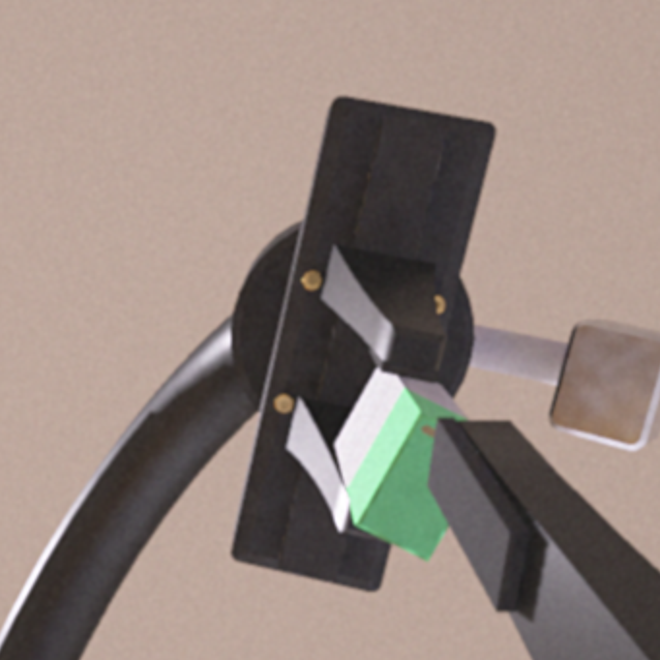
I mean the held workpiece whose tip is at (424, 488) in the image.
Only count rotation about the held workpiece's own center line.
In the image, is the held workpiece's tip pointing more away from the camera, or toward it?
Toward
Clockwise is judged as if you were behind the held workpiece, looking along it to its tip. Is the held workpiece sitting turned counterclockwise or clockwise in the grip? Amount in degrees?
Counterclockwise, 15°
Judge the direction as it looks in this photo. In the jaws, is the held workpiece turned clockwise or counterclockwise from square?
Clockwise
